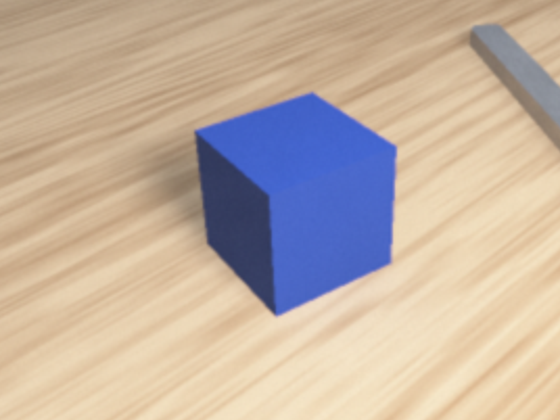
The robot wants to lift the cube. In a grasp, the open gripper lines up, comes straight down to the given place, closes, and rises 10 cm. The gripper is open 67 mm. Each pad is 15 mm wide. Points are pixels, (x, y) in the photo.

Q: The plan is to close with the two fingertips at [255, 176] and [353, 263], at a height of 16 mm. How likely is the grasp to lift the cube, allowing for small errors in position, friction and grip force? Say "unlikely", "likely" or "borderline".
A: likely
